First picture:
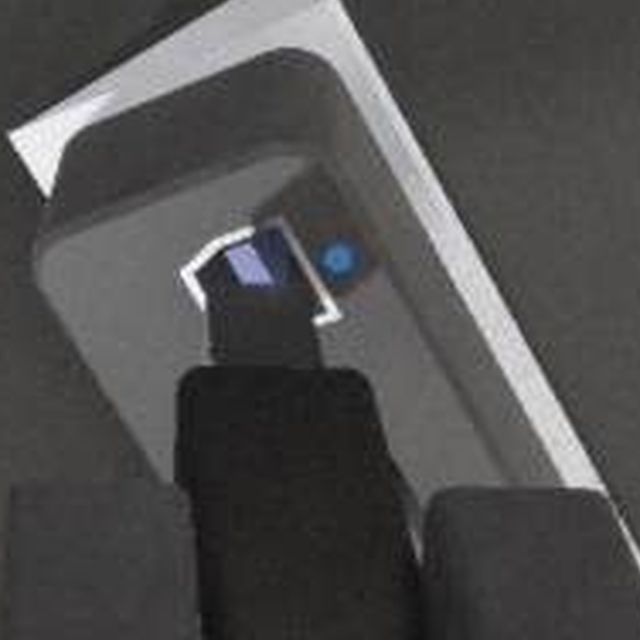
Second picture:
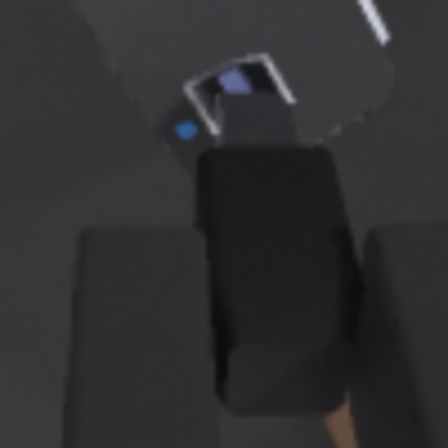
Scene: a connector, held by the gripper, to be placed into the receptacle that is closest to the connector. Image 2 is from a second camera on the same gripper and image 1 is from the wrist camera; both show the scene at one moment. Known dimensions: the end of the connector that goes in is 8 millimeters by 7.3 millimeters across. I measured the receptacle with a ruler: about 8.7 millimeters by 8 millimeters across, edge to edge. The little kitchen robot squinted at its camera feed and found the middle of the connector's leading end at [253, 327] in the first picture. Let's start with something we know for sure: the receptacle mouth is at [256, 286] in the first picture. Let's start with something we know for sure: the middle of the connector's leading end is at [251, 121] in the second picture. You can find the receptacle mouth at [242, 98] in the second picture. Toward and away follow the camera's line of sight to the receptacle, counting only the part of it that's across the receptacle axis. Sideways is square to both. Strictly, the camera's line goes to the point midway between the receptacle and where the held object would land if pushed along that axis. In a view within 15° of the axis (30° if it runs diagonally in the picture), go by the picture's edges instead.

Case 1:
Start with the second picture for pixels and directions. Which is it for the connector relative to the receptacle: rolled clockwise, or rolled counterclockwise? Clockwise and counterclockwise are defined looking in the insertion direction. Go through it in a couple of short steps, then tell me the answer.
Across its leading end, its midline runs from [216, 121] to [287, 121]
Matched to the receptacle, that would run from [220, 135] to [283, 107]
So it's rolled about 29° clockwise
Final answer: clockwise

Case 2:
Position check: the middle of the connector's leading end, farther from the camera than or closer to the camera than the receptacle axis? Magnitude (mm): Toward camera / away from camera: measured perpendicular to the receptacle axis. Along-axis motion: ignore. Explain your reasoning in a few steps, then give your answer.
The second picture: leading end at [251, 121], receptacle at [242, 98]
The first picture: leading end at [253, 327], receptacle at [256, 286]
Let g be the gap along the axis, d the offset away from the second picture's camera, and s the offset to the right in the second picture
s ≈ 0.0 mm
In the second picture it looks 2.6 mm out along the axis: 0.53 g + 0.85 d = 2.6
In the first picture it looks 2.9 mm out along the axis: 0.6 g - 0.74 d + 0.29 s = 2.9
Solving: g = 4.9 mm, d = 0.0 mm
Final answer: 0.0 mm

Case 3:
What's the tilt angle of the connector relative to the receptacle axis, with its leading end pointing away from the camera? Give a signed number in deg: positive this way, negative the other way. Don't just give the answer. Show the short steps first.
If it were straight, the connector would be seen about 33° from end-on
It's seen about 35° from end-on
Its rear end leans 35 - 33 = 2° farther from the camera, so its leading end points closer to the camera
Final answer: -2

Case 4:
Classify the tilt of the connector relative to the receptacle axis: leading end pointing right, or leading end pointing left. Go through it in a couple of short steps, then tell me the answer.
Leading end at [251, 121]
30 mm back along its center line: [280, 324]
If it were straight, that would be at [327, 303]
The difference has a component of 51.1 px left
At about 12.36 px/mm, that's 51.1 / 12.36 = 4.1 mm
Its rear end leans asin(4.1 / 30) = 8° that way, so its leading end points right
Final answer: right
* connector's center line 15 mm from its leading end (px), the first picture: [275, 467]
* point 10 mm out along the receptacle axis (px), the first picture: [251, 374]
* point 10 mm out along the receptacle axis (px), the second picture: [262, 147]
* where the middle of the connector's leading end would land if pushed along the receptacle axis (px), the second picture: [242, 98]
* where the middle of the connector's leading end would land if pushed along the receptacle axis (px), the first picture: [255, 286]
